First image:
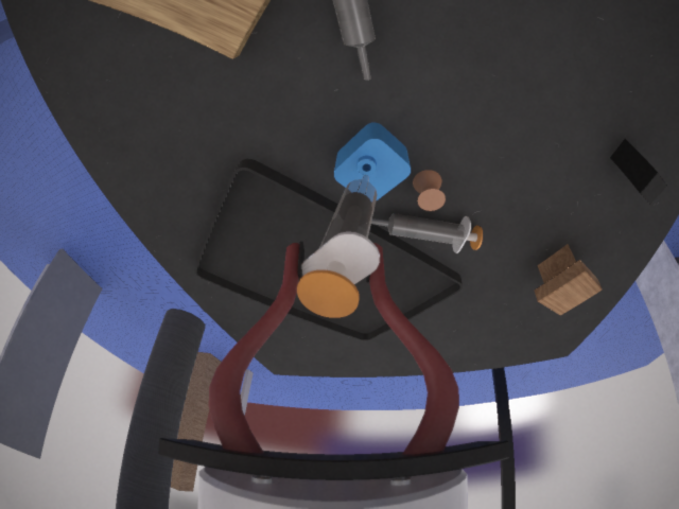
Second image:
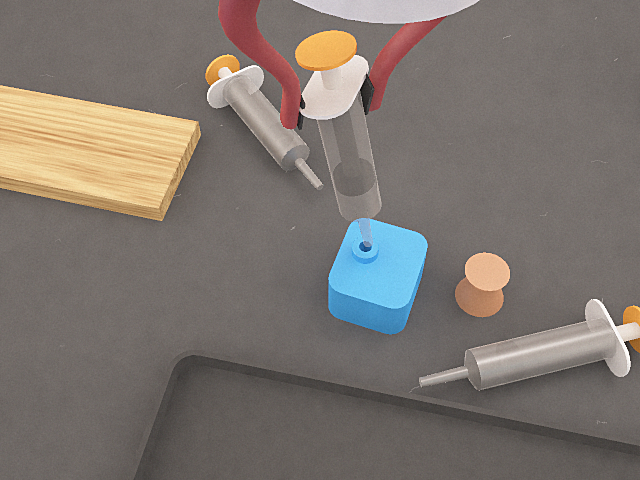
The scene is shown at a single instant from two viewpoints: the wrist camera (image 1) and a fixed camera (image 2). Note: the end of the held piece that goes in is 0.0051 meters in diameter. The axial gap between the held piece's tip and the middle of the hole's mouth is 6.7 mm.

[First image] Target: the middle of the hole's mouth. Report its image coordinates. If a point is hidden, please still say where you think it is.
(366, 167)

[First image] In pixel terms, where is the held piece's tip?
(366, 177)

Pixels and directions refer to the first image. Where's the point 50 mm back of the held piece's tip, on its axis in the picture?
(352, 218)

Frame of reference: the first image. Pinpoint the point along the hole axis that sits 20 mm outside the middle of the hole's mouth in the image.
(366, 186)

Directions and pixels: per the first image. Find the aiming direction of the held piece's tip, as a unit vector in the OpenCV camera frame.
[0.20, -0.60, 0.77]

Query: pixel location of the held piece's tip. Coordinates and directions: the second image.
(368, 243)

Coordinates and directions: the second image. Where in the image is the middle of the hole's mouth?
(365, 246)

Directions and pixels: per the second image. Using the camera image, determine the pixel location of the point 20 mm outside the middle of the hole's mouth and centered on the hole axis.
(367, 220)

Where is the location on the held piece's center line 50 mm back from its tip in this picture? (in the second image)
(350, 159)

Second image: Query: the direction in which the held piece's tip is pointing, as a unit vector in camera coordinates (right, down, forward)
[0.20, 0.67, 0.71]

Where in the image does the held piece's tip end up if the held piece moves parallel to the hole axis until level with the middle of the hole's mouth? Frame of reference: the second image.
(367, 251)

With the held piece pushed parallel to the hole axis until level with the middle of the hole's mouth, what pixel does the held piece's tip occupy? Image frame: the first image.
(366, 171)

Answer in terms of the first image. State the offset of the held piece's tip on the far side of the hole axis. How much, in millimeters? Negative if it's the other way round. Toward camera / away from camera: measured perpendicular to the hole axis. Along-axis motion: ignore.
3.0

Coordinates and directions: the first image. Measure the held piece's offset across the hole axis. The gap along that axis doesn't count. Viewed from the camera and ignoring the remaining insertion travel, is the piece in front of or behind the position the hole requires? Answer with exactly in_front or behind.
behind

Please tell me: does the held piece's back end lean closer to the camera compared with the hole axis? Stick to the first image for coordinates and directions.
yes

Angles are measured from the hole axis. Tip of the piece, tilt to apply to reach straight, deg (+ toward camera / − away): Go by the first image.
12°

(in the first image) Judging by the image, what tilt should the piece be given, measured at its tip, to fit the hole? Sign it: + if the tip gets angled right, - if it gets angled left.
-7°

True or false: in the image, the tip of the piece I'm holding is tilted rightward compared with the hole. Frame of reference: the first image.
True
